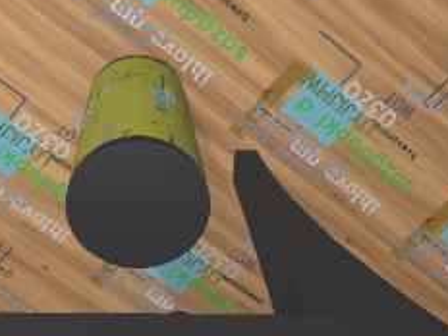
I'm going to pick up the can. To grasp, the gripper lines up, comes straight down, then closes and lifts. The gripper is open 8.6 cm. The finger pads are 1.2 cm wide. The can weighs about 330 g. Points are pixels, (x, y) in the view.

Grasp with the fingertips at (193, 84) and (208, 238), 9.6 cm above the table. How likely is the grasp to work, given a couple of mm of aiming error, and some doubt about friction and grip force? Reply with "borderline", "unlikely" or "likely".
unlikely
